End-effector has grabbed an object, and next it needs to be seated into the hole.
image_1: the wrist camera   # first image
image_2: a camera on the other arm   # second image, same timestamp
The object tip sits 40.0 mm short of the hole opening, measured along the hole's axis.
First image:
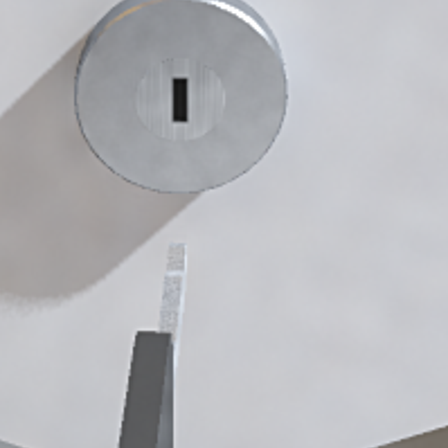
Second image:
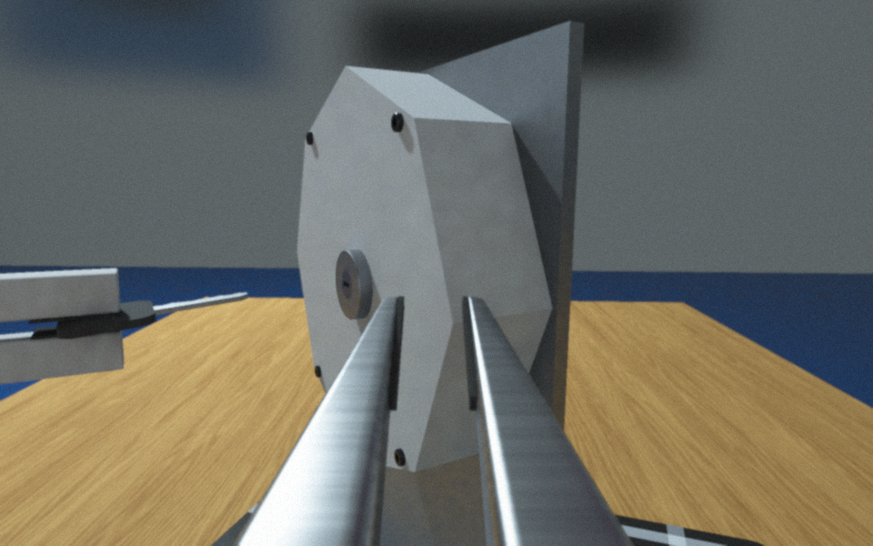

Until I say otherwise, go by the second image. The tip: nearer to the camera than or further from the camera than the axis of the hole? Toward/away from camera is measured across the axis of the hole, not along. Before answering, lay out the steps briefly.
The second image: tip at [247, 295], hole at [346, 284]
The first image: tip at [178, 249], hole at [180, 100]
Let g be the gap along the axis, d the offset away from the second image's camera, and s the offset downward in the second image
s ≈ 0.3 mm
In the second image it looks 37.5 mm out along the axis: 0.94 g + 0.33 d = 37.5
In the first image it looks 16.6 mm out along the axis: 0.4 g - 0.9 d + 0.19 s = 16.6
Solving: g = 40.1 mm, d = -0.6 mm
Final answer: Nearer

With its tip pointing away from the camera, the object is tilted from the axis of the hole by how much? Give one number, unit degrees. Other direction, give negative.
+1

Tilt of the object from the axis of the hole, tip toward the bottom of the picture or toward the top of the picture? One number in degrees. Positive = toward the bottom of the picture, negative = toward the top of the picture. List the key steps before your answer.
Tip at [247, 295]
50 mm back along its center line: [94, 320]
If it were straight, that would be at [92, 310]
The difference has a component of 9.6 px toward the bottom of the picture
At about 2.98 px/mm, that's 9.6 / 2.98 = 3.2 mm
Its back end leans asin(3.2 / 50) = 4° that way, so its tip points toward the top of the picture
Final answer: -4
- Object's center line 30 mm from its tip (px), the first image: [159, 416]
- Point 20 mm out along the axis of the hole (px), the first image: [179, 164]
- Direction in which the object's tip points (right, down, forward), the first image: [0.13, -0.56, 0.82]
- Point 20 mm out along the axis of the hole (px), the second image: [299, 289]
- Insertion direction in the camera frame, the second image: [0.88, -0.08, 0.48]
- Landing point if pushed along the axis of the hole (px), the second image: [347, 285]
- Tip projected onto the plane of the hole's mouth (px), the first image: [179, 105]

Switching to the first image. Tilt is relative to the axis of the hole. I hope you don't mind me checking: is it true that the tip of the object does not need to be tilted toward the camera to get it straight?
Yes

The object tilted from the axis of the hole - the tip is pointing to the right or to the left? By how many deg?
Right, 3°

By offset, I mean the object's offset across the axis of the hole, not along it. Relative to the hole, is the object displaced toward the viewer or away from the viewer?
Away from the viewer

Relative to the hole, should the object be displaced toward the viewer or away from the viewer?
Toward the viewer
